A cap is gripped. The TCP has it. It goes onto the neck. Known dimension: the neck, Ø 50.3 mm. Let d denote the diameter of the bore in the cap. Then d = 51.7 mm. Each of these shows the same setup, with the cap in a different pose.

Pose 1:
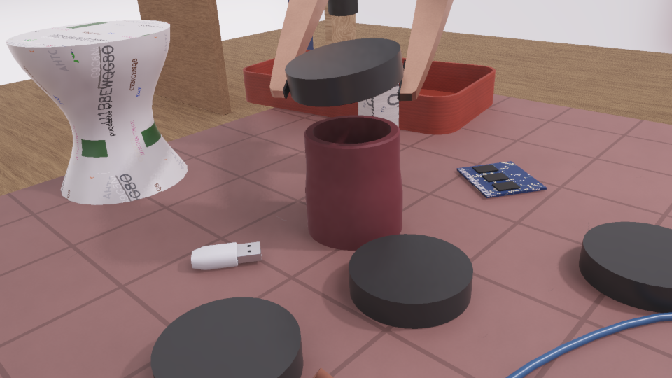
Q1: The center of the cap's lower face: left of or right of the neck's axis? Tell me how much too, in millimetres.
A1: 2 mm left
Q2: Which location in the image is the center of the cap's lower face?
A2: (347, 83)

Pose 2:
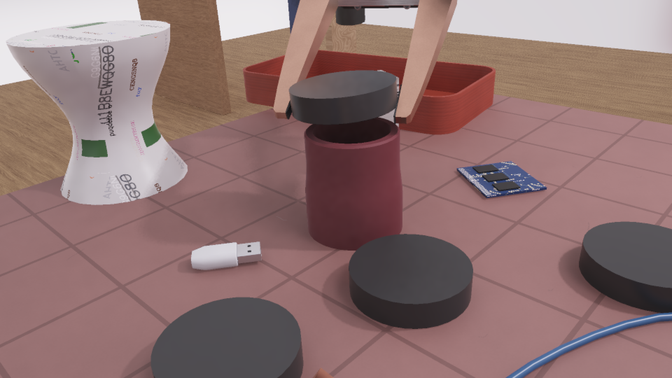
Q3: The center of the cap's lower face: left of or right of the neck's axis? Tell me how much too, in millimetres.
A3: 3 mm left
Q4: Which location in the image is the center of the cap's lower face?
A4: (344, 107)

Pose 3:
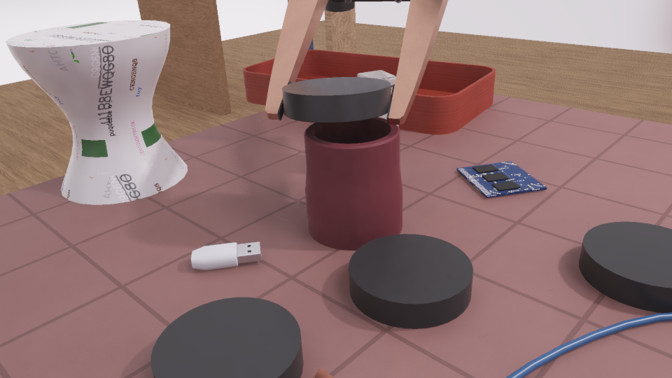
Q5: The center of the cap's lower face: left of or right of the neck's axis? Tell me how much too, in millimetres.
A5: 7 mm left
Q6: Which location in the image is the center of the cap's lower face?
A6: (337, 110)

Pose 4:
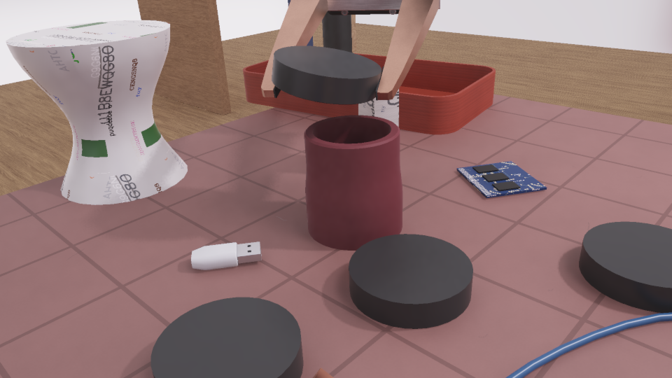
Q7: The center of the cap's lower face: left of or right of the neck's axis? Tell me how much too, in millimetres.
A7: 13 mm left
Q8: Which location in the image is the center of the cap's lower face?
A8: (324, 85)

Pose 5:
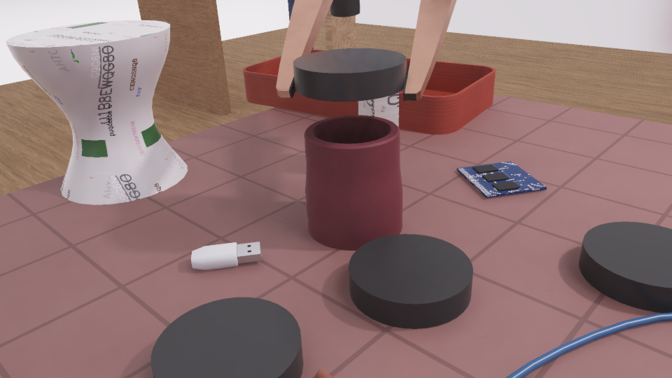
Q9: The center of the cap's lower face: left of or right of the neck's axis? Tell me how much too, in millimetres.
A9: 0 mm
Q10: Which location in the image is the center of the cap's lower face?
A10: (350, 85)

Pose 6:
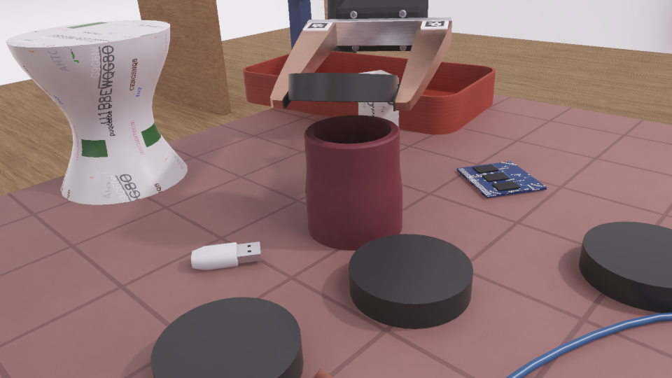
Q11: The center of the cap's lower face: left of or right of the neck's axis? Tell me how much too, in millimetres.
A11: 4 mm left
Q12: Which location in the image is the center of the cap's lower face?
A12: (342, 101)

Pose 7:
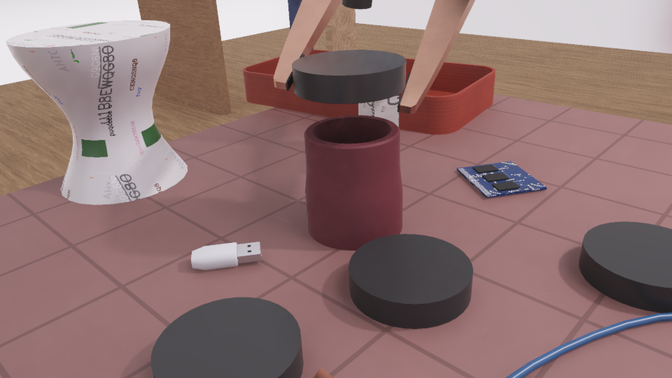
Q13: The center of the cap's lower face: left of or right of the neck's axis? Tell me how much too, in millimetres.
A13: 0 mm
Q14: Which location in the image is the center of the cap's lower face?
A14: (349, 87)

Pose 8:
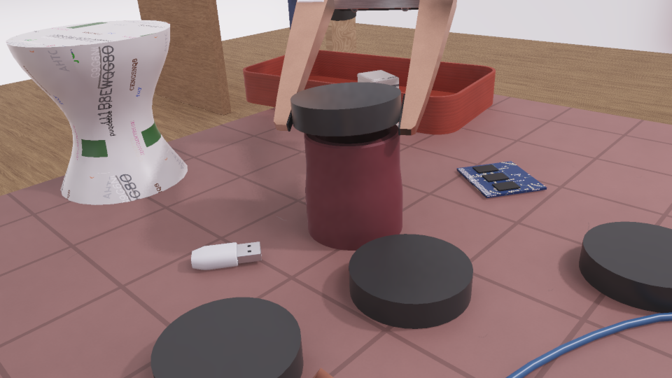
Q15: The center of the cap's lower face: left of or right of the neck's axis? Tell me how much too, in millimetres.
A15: 2 mm left
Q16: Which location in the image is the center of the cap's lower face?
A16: (347, 119)
